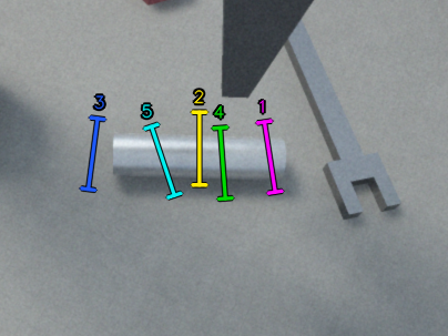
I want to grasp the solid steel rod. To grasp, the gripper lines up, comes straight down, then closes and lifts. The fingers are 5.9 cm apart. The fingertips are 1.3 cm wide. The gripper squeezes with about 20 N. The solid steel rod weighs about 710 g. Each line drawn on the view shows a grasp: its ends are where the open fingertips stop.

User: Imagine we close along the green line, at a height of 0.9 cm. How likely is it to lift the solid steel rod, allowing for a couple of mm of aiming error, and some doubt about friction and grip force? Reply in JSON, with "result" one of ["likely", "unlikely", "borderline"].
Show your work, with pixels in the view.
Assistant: Open fingertips: [220, 127] and [225, 198]
Way in: clear.
The fingers overlap it by 2.2 cm from their tips.
Width at the pads: 3.1 cm
Once gripped, the pads press on it head-on.
Weight: about 710 g
Center of mass: [197, 156], 2.0 cm horizontally from the middle of where it's gripped
The pads can hold that.
Answer: {"result": "likely"}
